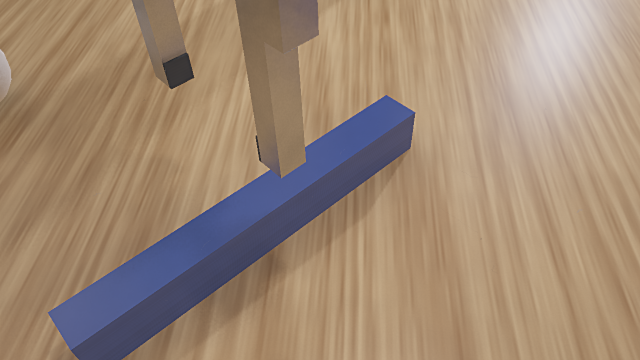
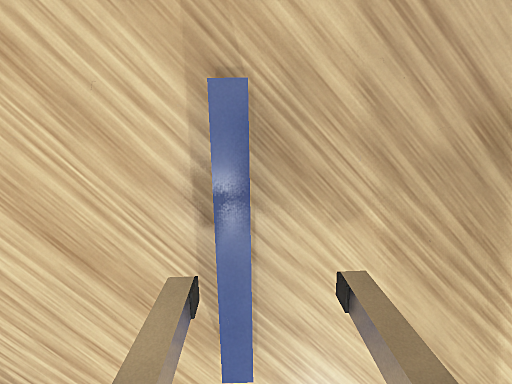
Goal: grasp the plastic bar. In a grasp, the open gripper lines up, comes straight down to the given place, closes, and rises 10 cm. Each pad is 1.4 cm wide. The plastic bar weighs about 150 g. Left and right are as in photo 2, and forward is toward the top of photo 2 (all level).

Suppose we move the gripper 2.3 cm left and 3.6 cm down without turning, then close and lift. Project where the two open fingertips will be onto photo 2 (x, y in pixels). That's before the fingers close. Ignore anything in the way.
[173, 256] and [285, 252]

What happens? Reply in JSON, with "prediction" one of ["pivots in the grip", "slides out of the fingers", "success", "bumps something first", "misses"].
{"prediction": "misses"}
